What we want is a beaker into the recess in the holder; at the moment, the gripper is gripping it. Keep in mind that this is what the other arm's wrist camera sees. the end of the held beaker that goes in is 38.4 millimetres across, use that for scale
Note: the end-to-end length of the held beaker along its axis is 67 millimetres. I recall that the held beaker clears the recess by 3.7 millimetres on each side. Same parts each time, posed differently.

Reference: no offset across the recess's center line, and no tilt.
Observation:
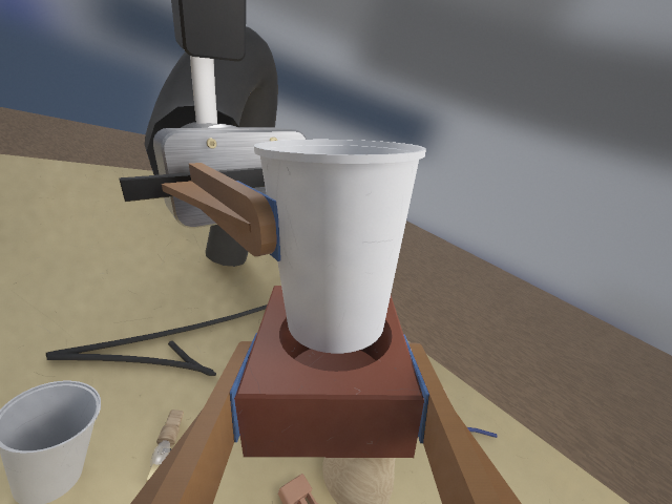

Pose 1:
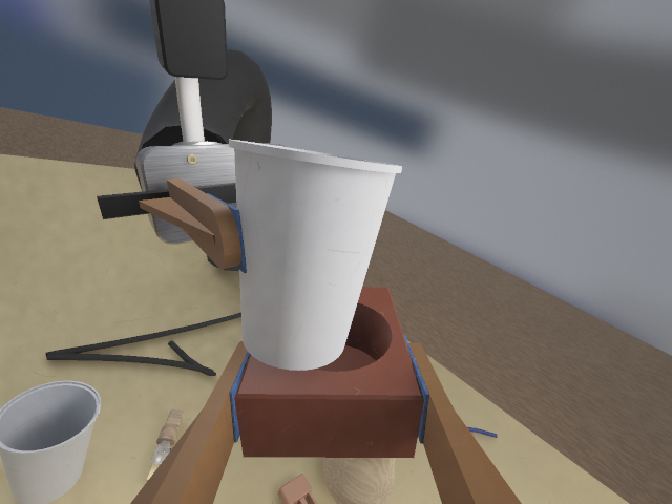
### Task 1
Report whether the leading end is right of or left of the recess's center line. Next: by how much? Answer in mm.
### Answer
Left, 16.1 mm
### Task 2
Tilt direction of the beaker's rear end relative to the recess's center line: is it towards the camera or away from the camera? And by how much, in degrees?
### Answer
Away, 5 degrees
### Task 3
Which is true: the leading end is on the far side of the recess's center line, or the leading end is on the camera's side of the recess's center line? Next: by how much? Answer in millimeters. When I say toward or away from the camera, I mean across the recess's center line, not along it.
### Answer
Camera's side, 7.6 mm
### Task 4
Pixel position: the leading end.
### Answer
(294, 336)
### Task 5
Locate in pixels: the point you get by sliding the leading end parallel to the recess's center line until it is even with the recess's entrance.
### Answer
(295, 343)

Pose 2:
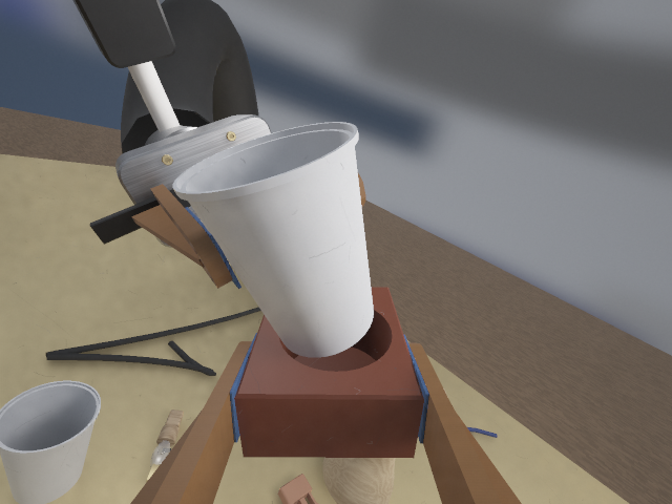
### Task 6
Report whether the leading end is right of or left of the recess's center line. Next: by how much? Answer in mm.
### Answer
Left, 4.0 mm
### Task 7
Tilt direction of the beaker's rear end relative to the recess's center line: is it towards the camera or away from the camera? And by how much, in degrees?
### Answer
Towards, 10 degrees
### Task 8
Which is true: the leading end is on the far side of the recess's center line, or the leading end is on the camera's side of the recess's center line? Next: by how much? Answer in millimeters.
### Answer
Camera's side, 0.7 mm
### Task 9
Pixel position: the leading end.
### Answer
(326, 317)
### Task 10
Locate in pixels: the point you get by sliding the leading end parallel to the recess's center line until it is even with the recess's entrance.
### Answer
(326, 330)

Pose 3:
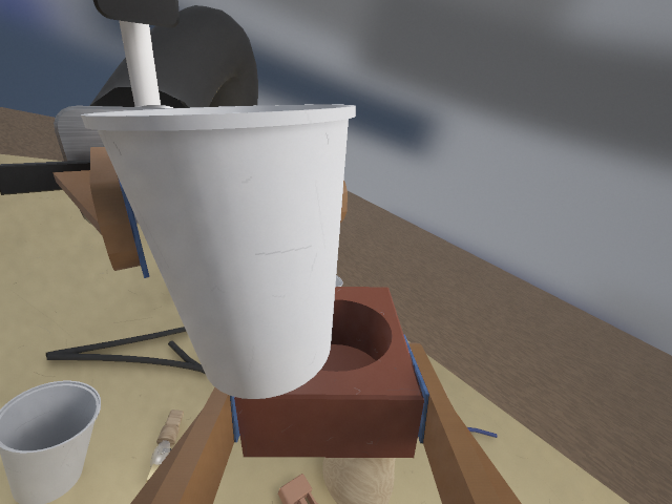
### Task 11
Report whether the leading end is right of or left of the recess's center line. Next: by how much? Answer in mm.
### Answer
Left, 23.6 mm
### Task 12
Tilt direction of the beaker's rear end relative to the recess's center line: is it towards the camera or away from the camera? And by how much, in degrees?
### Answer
Towards, 3 degrees
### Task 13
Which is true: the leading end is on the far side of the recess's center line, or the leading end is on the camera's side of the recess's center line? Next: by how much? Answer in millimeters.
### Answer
Camera's side, 25.0 mm
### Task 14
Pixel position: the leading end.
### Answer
(269, 345)
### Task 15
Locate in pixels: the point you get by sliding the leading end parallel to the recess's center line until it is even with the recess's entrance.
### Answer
(271, 380)

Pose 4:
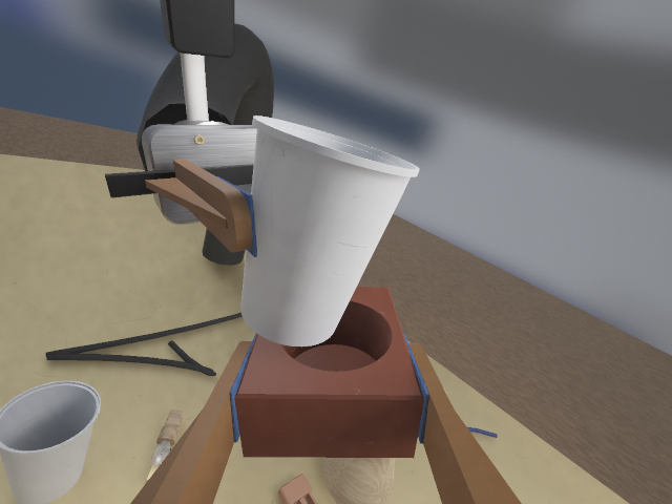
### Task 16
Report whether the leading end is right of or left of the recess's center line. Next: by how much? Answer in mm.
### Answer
Left, 18.3 mm
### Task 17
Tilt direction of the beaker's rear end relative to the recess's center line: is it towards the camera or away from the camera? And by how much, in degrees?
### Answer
Towards, 2 degrees
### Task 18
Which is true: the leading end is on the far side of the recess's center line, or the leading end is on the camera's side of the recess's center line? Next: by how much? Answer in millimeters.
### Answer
Far side, 1.4 mm
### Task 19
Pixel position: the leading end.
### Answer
(290, 312)
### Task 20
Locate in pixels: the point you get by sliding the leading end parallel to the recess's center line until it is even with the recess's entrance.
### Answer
(291, 328)

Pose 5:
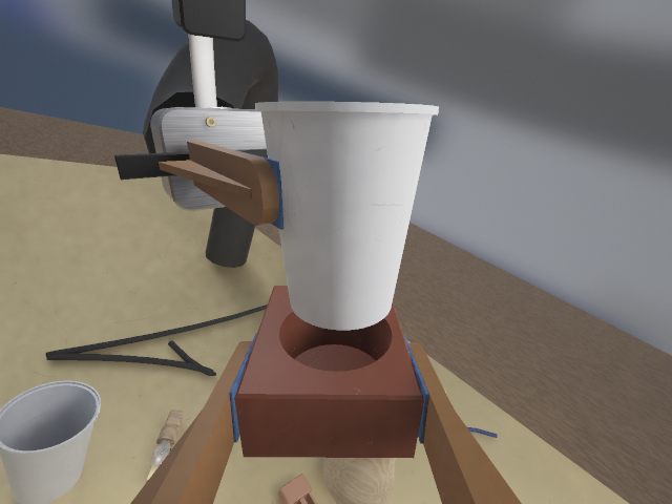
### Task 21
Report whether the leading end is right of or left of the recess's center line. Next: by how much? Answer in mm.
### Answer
Right, 1.7 mm
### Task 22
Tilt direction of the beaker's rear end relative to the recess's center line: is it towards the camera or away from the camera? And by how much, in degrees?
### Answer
0 degrees
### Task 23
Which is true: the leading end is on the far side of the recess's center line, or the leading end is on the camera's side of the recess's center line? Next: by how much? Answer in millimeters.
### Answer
Camera's side, 2.0 mm
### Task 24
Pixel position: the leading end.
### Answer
(340, 299)
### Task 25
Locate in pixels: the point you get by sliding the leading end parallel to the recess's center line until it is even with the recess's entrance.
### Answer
(339, 332)

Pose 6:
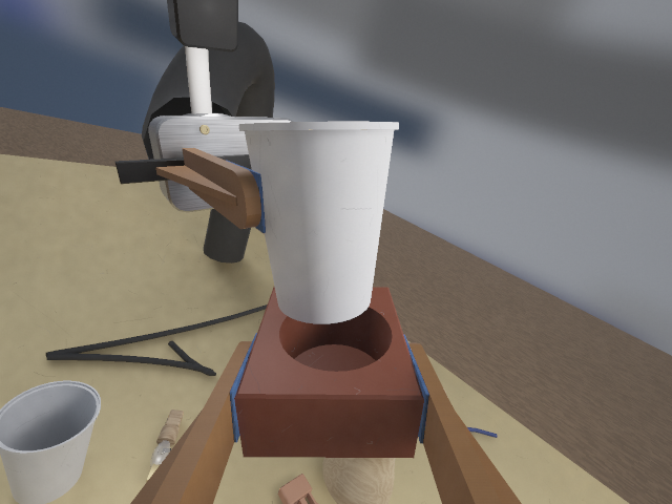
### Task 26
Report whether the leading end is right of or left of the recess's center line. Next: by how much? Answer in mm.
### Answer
Left, 4.9 mm
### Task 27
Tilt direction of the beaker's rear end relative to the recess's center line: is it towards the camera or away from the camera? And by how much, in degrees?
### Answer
Away, 3 degrees
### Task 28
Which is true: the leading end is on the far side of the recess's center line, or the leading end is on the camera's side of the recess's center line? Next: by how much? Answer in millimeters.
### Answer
Far side, 7.3 mm
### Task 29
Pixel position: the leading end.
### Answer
(324, 297)
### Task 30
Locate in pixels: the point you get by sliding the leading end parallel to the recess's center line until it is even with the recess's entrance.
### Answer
(324, 318)

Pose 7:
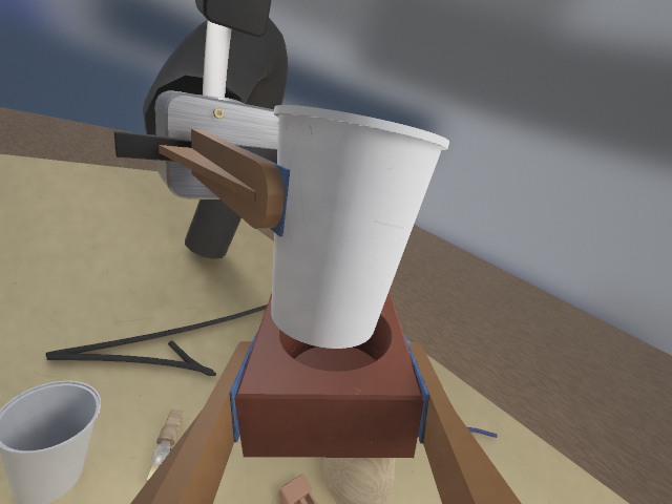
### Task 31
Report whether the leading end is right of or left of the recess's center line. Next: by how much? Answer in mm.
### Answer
Left, 4.9 mm
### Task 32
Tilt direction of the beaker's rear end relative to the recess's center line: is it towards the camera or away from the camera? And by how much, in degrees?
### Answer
Away, 6 degrees
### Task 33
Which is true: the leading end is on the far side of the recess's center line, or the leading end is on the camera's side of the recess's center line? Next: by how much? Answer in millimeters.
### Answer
Camera's side, 7.6 mm
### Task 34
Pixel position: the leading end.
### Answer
(323, 316)
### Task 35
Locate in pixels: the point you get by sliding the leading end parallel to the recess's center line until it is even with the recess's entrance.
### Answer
(323, 341)
